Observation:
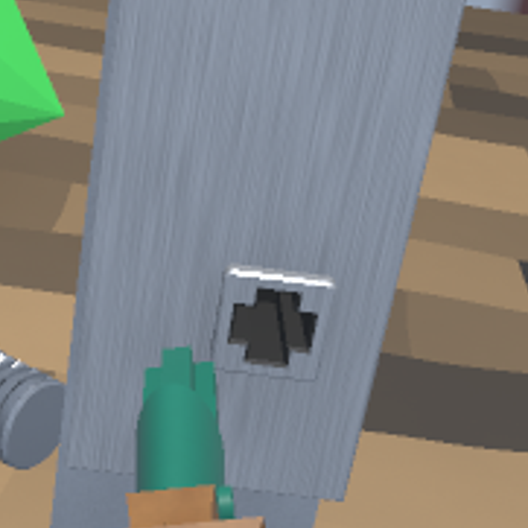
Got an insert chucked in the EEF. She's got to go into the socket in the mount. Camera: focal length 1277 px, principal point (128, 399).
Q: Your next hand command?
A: Roll the insert 15° clockwise, as seen from its rear end. Shift the insert 11 mm to the right and 2 mm nearer to the camera. Then guide it straight in.
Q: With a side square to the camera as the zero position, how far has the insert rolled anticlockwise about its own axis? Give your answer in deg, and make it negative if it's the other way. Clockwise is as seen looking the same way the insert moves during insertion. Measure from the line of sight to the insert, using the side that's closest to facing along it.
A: 8
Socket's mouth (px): (272, 328)
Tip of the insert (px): (181, 376)
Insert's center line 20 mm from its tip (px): (180, 462)
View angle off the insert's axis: 27°
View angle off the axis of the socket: 26°
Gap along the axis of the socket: 7 mm
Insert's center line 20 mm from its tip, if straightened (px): (179, 464)
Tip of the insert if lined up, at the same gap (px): (275, 352)
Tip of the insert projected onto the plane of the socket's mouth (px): (181, 352)
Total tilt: 1°
